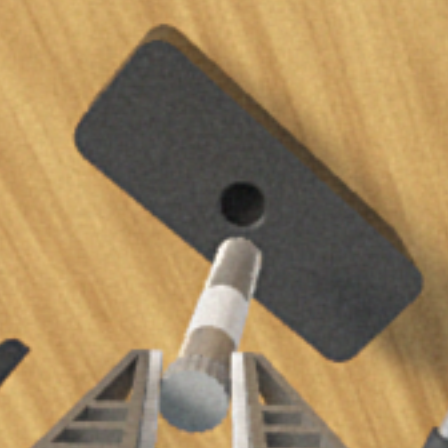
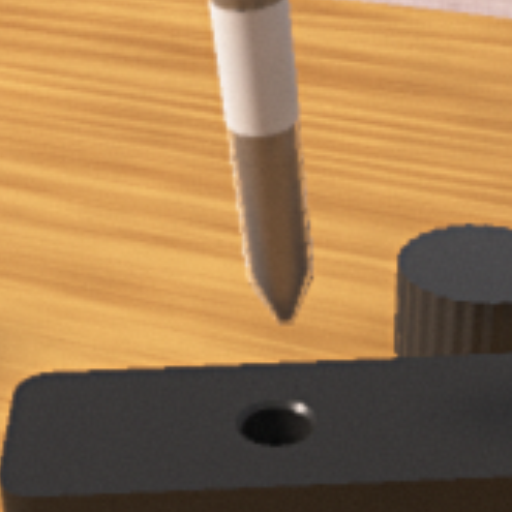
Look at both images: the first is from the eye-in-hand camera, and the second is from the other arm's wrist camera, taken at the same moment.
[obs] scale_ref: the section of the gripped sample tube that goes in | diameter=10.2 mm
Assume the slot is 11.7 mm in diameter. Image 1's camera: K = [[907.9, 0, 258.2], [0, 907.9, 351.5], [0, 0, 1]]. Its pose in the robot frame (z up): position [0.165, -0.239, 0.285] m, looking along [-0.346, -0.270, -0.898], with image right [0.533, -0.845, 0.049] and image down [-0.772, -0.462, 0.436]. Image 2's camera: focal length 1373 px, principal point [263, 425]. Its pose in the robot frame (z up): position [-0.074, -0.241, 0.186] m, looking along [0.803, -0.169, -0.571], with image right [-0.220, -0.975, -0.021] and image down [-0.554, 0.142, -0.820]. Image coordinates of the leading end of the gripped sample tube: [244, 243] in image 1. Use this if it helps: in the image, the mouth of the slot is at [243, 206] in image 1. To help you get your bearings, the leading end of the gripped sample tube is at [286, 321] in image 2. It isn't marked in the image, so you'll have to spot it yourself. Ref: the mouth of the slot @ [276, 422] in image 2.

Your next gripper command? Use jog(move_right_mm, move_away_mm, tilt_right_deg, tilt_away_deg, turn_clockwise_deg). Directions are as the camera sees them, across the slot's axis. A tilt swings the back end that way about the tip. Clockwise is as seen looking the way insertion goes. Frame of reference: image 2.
jog(-1.8, 2.5, 5, 8, 0)
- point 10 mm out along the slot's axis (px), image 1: [244, 218]
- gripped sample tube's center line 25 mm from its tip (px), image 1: [230, 286]
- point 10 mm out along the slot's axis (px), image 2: [275, 371]
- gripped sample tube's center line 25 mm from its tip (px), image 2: [270, 186]
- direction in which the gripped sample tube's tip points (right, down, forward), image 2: [0.10, 0.73, 0.68]
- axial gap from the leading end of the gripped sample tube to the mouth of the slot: 20.9 mm
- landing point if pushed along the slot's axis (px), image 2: [287, 430]
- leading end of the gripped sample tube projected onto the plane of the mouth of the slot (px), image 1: [241, 217]
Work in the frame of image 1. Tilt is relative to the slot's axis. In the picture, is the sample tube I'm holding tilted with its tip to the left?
No
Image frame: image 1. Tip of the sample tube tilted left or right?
Right
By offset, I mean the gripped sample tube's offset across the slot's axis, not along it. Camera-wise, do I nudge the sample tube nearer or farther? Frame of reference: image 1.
nearer
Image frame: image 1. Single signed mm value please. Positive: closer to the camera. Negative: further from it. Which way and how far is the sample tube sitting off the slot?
-3.0
